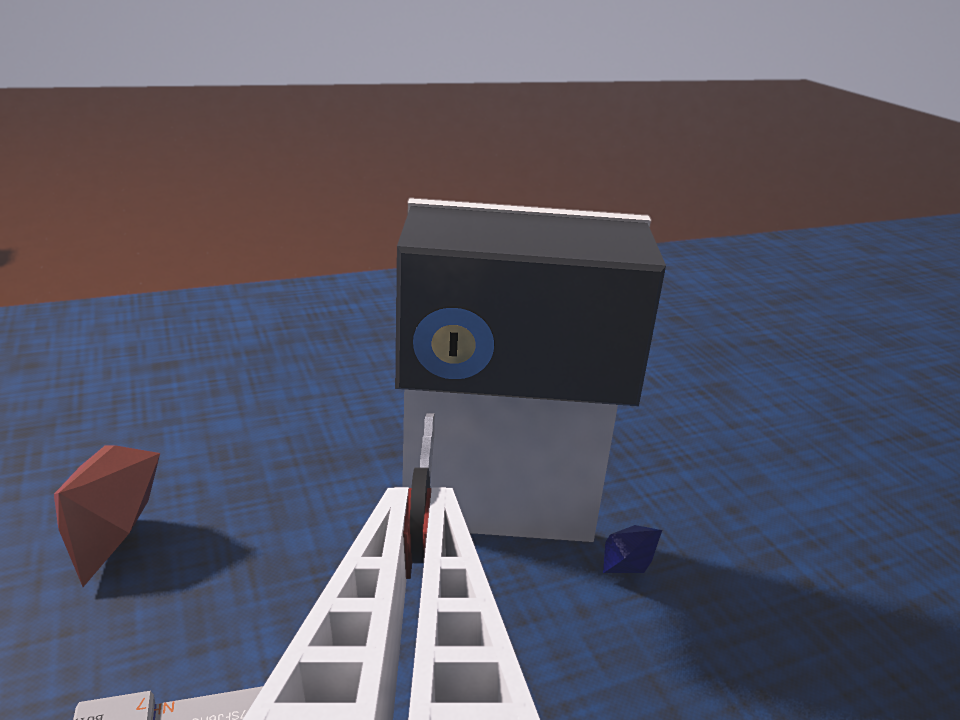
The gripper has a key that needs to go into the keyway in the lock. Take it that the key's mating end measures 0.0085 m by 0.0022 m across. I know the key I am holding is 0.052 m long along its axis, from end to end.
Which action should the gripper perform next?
Roll the key 4° clockwise, as seen from its back end. Shift the key 4 mm to the right. Then slide it straight in.
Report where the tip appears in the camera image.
(430, 417)
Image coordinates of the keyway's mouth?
(453, 344)
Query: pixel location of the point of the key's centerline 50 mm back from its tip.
(418, 540)
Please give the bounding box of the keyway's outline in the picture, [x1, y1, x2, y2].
[448, 332, 458, 356]
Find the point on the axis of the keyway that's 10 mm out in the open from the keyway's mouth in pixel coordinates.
(451, 359)
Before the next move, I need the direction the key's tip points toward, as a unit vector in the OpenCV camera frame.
[0.00, -0.49, 0.87]
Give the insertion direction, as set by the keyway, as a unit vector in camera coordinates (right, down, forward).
[0.03, -0.49, 0.87]
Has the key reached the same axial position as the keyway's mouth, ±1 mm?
no
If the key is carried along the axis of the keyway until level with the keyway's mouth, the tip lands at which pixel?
(442, 344)
